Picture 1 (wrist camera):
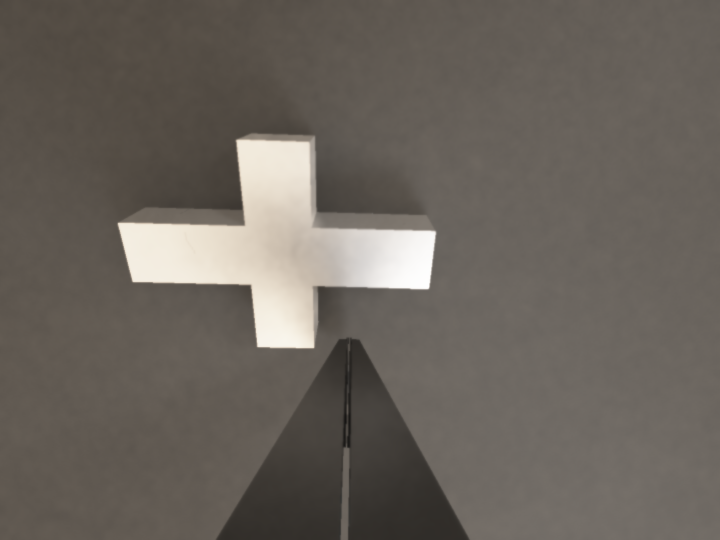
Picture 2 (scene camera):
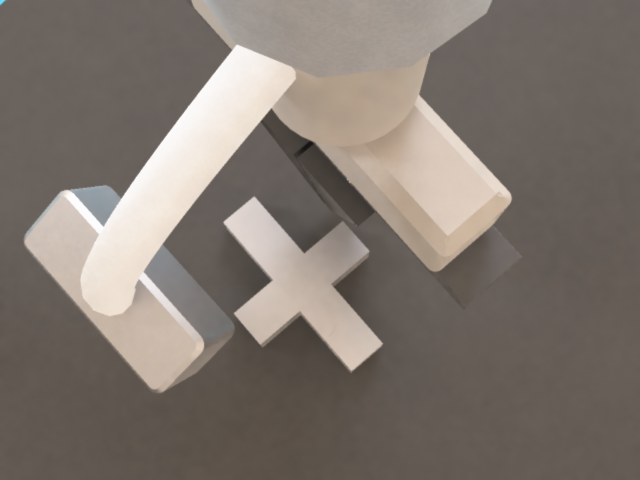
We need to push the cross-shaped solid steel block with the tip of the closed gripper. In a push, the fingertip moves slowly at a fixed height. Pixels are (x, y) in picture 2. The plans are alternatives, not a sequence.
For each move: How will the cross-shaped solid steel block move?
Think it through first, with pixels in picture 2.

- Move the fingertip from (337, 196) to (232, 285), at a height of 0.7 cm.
Center of mass: (302, 284)
Looking along the push, its line passes 1.8 cm right of the center of mass.
Pushing on the right turns it counterclockwise.
Answer: It slides, and turns counterclockwise by about 45° (seen from above).

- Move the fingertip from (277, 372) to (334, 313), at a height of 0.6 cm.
Center of mass: (302, 284)
Looking along the push, its line passes 1.7 cm right of the center of mass.
Pushing on the right turns it counterclockwise.
Answer: It slides, and turns counterclockwise by about 25° (seen from above).

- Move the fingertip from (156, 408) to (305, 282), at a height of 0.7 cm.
Center of mass: (302, 284)
The line of the push goes through the center of mass.
That leaves almost no lever to turn it.
Answer: It slides along with almost no turn.

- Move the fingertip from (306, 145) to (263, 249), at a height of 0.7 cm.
Center of mass: (302, 284)
Looking along the push, its line passes 1.9 cm right of the center of mass.
Pushing on the right turns it counterclockwise.
Answer: It slides, and turns counterclockwise by about 25° (seen from above).

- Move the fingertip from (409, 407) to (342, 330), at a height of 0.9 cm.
Center of mass: (302, 284)
The line of the push goes through the center of mass.
That leaves almost no lever to turn it.
Answer: It slides along with almost no turn.

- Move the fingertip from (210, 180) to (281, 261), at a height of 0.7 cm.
Center of mass: (302, 284)
The line of the push goes through the center of mass.
That leaves almost no lever to turn it.
Answer: It slides along with almost no turn.

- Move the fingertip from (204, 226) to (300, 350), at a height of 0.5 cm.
Center of mass: (302, 284)
Looking along the push, its line passes 1.6 cm right of the center of mass.
Pushing on the right turns it counterclockwise.
Answer: It slides, and turns counterclockwise by about 35° (seen from above).

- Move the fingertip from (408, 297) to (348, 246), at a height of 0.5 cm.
Center of mass: (302, 284)
Looking along the push, its line passes 2.4 cm right of the center of mass.
Pushing on the right turns it counterclockwise.
Answer: It slides, and turns counterclockwise by about 20° (seen from above).
